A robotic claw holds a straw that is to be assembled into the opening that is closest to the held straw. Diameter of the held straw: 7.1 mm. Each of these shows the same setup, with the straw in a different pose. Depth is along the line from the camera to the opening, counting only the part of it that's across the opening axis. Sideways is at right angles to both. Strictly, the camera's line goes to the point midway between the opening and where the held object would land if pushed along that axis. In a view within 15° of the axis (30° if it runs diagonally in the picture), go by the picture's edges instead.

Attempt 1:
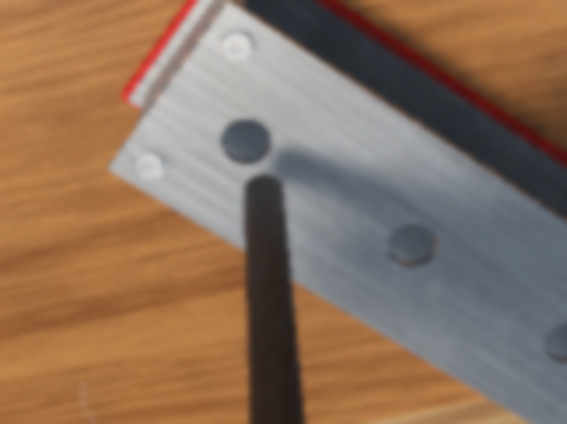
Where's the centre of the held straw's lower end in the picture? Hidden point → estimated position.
(263, 192)

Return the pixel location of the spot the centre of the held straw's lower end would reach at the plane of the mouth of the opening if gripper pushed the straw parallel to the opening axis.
(265, 156)

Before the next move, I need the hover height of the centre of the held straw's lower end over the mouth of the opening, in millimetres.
13.4 mm

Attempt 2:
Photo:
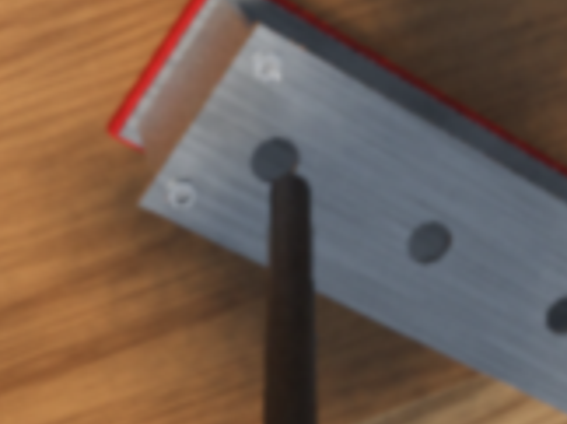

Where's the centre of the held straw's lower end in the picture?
(290, 191)

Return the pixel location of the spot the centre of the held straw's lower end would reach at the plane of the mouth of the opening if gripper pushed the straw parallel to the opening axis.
(269, 154)

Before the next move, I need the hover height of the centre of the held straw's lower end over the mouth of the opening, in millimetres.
15.2 mm

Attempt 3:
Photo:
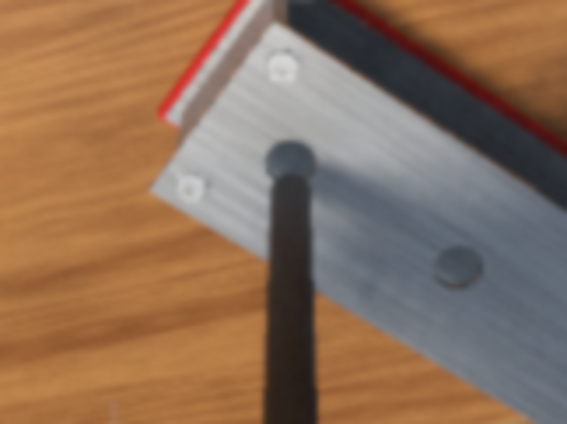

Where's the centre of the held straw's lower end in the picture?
(290, 191)

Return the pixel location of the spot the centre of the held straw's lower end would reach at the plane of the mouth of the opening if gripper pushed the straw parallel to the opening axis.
(290, 168)

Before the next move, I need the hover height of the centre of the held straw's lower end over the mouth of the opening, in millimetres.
8.4 mm

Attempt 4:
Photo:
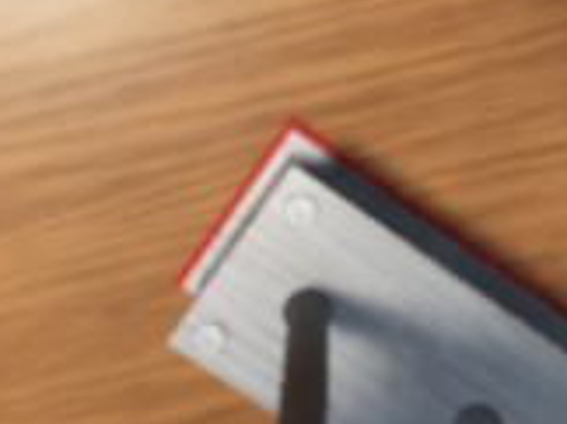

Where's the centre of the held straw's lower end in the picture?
(308, 310)

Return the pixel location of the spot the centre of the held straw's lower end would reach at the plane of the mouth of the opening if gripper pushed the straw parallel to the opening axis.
(308, 301)

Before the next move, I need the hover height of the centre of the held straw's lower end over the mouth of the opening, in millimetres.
4.8 mm

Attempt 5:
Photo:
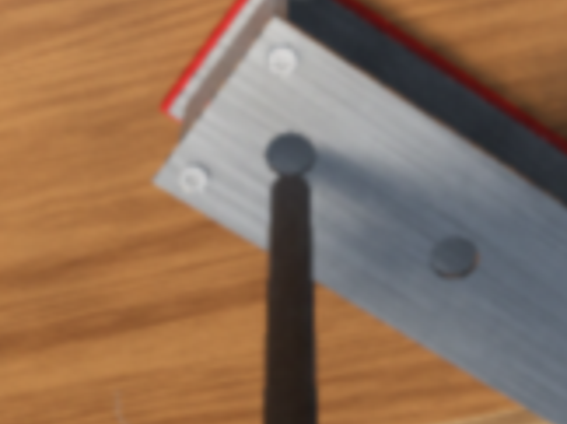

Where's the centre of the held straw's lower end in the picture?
(290, 191)

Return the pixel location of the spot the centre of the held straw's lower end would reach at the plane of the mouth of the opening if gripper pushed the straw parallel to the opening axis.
(290, 155)

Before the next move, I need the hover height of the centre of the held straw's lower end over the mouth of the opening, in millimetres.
13.6 mm

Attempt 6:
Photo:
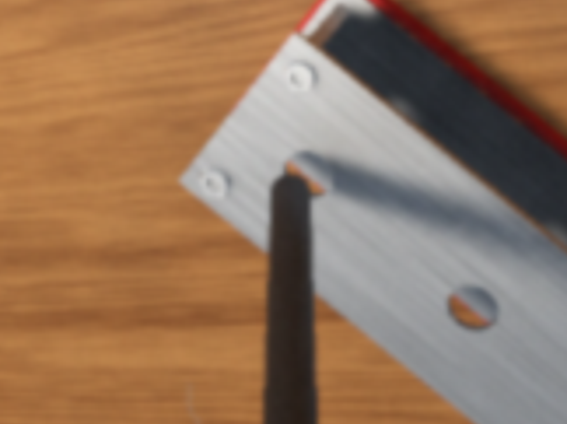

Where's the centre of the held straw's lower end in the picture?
(290, 191)

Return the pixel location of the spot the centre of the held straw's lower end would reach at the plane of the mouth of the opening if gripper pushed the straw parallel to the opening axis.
(308, 165)

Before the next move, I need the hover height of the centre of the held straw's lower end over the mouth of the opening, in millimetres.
10.5 mm

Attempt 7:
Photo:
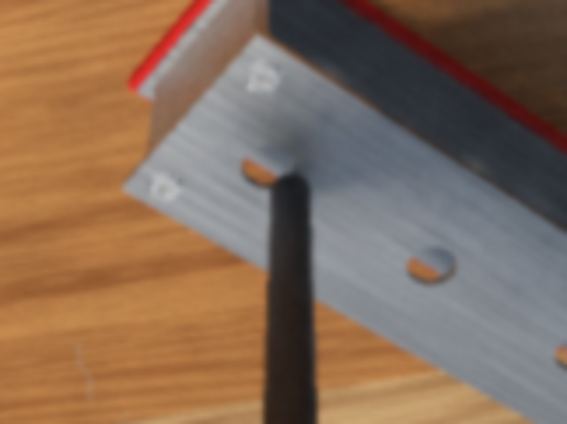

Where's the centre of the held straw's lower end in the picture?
(290, 191)

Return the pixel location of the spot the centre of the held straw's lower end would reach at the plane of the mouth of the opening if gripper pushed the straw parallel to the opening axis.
(290, 179)

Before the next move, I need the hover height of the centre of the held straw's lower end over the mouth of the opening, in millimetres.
3.3 mm

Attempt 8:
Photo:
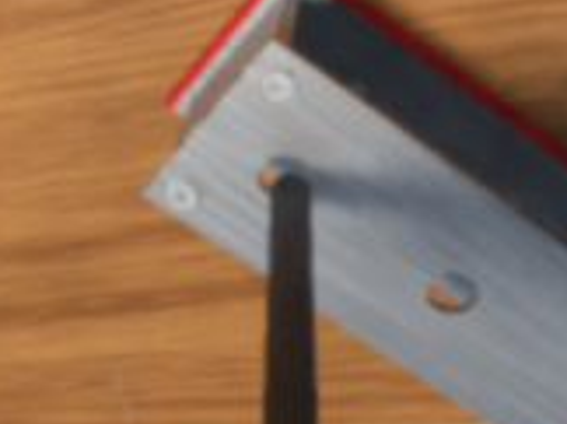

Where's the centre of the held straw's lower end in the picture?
(290, 191)

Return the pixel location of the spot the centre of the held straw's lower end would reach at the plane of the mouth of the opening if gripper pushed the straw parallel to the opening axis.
(292, 182)

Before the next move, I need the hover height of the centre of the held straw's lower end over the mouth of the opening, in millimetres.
2.9 mm
